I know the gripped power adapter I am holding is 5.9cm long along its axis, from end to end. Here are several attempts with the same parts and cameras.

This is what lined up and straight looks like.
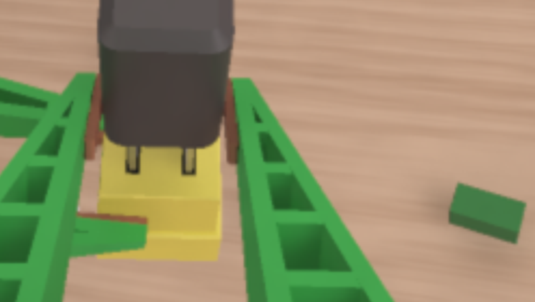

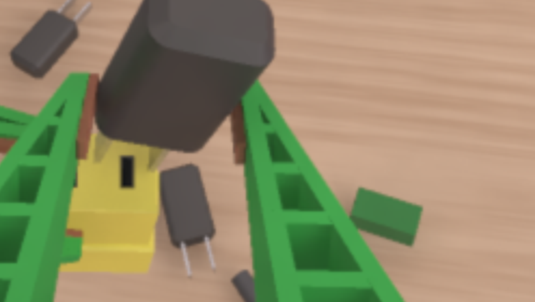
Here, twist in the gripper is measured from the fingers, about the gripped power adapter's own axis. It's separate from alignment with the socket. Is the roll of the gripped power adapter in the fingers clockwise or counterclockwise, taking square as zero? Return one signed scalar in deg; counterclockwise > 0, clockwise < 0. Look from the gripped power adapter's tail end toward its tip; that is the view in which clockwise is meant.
0
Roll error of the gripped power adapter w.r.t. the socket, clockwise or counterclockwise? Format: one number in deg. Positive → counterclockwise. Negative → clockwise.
-3
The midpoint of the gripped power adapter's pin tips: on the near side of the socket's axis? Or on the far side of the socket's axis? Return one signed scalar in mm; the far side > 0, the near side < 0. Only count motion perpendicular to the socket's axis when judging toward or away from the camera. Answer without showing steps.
+3.7
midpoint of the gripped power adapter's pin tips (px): [124, 155]
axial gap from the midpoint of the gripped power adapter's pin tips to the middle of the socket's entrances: 2.5 mm

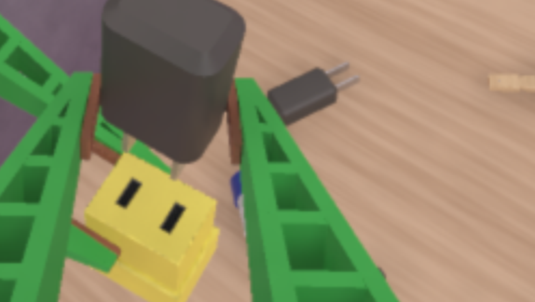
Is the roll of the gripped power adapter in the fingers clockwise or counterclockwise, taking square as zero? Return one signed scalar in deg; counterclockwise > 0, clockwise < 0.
-29
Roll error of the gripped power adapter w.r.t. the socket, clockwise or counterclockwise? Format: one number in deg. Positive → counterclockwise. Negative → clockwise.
0
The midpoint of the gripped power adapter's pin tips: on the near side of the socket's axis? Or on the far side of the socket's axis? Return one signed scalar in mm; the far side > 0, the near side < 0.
+1.7
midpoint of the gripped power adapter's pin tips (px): [155, 155]
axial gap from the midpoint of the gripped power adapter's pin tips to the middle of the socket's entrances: 23.6 mm

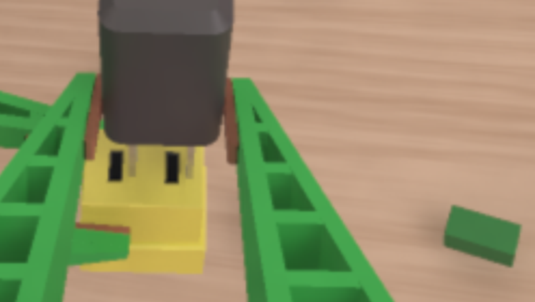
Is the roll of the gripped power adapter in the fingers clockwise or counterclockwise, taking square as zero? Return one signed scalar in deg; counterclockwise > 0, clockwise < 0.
0
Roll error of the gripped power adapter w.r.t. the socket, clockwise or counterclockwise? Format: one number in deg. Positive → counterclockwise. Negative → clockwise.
0
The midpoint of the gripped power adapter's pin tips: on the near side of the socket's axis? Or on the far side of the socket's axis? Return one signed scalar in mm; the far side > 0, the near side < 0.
-0.1
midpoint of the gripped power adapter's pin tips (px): [161, 166]
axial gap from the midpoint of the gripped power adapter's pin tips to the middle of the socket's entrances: 0.3 mm
